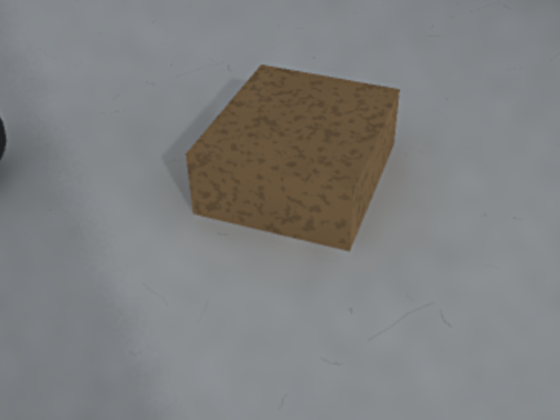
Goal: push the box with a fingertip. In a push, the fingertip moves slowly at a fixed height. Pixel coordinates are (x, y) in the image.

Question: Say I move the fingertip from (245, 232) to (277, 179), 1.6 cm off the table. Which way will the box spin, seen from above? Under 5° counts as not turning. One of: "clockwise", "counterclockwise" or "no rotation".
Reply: no rotation

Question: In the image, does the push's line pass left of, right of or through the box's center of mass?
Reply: Through it

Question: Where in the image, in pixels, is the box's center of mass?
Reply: (301, 148)
